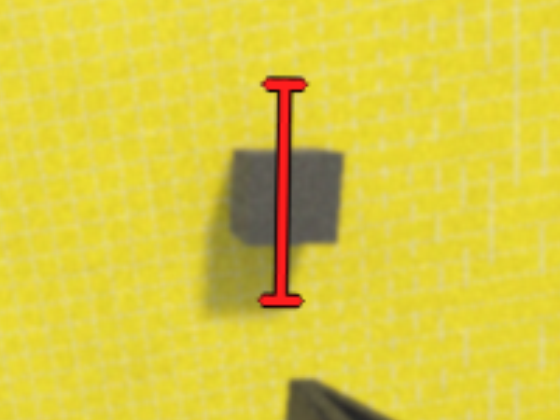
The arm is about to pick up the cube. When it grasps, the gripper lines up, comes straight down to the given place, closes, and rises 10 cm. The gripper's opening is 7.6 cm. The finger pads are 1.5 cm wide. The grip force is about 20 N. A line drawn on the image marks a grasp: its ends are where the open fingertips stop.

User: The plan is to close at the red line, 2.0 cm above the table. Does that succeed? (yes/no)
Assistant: yes
